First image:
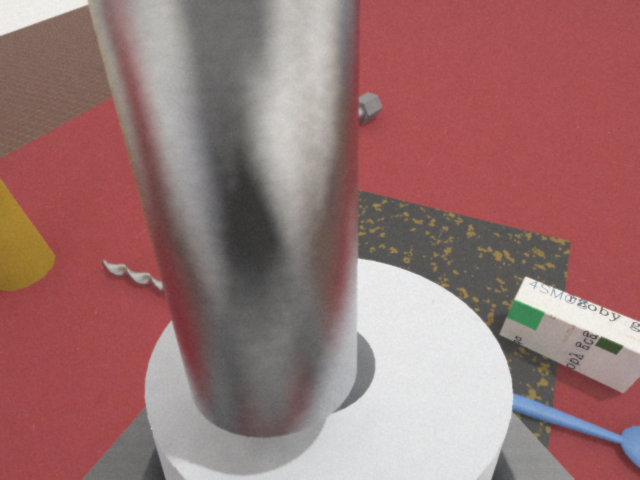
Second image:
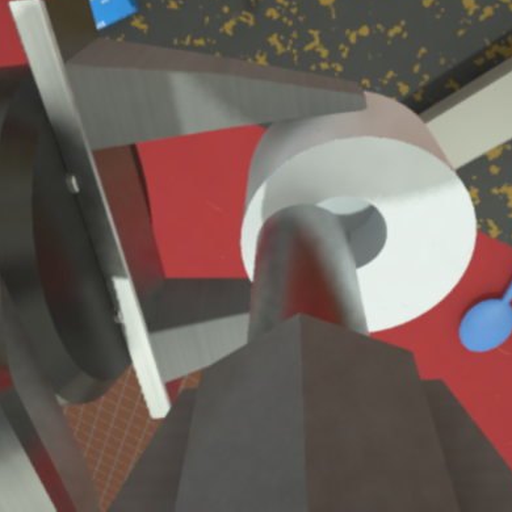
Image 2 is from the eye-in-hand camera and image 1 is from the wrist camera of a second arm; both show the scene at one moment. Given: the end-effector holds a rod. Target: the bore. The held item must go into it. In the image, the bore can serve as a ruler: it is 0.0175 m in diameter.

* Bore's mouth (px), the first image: (307, 359)
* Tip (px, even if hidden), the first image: (275, 374)
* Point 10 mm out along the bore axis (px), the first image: (306, 296)
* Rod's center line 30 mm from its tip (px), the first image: (239, 70)
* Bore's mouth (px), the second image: (342, 235)
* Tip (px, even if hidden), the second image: (302, 241)
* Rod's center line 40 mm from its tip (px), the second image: (312, 419)
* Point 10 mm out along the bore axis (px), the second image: (348, 266)
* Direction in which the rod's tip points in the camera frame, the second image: [-0.01, -0.45, 0.89]
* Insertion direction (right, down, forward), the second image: [-0.01, -0.48, 0.87]
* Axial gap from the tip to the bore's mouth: 5.3 mm
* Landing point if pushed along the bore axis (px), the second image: (302, 226)
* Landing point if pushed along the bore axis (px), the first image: (278, 409)

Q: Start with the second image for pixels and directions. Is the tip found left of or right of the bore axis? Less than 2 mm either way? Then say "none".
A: Left

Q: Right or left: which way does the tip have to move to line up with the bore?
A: Right

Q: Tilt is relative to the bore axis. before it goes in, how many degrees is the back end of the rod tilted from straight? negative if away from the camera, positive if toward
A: +2°

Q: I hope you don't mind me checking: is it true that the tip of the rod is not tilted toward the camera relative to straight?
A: Yes

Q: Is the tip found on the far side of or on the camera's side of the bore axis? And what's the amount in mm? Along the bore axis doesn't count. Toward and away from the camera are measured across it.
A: Camera's side, 3.2 mm
